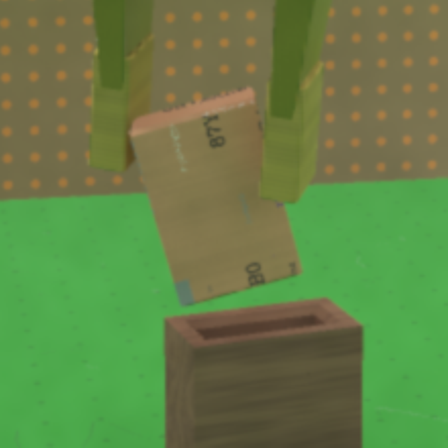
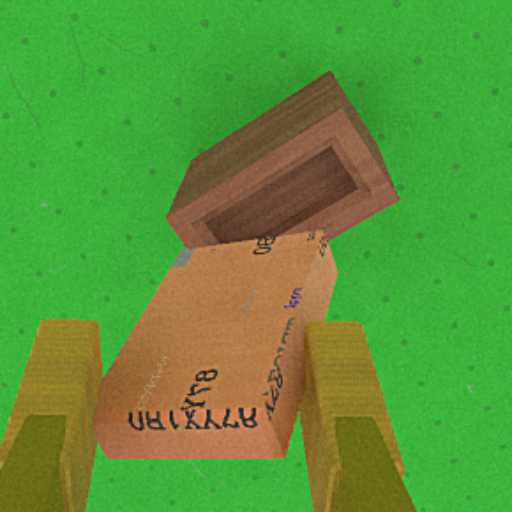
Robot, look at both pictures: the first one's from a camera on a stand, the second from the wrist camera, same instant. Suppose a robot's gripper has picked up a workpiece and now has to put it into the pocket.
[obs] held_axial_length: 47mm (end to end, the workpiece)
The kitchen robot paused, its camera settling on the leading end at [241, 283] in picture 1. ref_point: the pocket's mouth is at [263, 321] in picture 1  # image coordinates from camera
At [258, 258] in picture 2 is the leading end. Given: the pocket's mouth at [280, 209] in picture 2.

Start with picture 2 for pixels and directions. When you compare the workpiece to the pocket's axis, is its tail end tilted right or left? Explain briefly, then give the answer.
Leading end at [258, 258]
30 mm back along its center line: [212, 359]
If it were straight, that would be at [250, 334]
The difference has a component of 36.6 px left
At about 6.08 px/mm, that's 36.6 / 6.08 = 6.0 mm
Its tail end leans asin(6.0 / 30) = 12° that way, so its leading end points right
Answer: left
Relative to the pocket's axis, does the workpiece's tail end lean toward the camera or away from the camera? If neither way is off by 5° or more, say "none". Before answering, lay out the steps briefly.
Leading end at [258, 258]
30 mm back along its center line: [212, 359]
If it were straight, that would be at [250, 334]
The difference has a component of 32.4 px away from the camera
At about 5.26 px/mm, that's 32.4 / 5.26 = 6.2 mm
Its tail end leans asin(6.2 / 30) = 12° that way, so its leading end points toward the camera
Answer: away
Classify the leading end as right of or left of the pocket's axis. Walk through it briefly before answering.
Leading end at [258, 258], pocket at [280, 209]
Gap along the axis ≈ 11.3 mm
Pushed straight in, it lands at [260, 236]
Its miss has a component of 17.5 px left
Scale that way ≈ 4.7 px/mm
Offset = 17.5 / 4.7 = 3.7 mm
Answer: left
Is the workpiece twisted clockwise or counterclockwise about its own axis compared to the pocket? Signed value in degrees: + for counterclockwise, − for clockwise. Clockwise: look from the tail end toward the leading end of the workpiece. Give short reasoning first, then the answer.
Across its leading end, its midline runs from [195, 266] to [327, 249]
Matched to the pocket, that would run from [204, 281] to [318, 232]
So it's rolled about 16° clockwise
Answer: -16
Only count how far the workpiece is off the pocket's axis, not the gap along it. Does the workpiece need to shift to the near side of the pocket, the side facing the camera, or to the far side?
near
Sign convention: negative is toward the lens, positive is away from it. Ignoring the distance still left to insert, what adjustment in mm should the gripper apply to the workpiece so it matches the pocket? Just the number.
-6.4
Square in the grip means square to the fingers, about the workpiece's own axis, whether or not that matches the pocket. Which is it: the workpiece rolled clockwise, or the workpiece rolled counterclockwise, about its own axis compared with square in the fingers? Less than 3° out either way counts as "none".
counterclockwise
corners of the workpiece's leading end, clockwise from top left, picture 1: [183, 292], [295, 261], [299, 274], [185, 306]
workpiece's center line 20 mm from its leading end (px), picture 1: [220, 211]
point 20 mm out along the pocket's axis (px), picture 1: [263, 243]
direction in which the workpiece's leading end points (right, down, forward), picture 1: [0.25, 0.93, 0.28]
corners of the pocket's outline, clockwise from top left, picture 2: [203, 226], [331, 148], [359, 191], [232, 266]
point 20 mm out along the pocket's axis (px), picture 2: [278, 247]
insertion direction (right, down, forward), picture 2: [0.09, -0.35, 0.93]
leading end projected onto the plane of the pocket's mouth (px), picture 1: [241, 328]
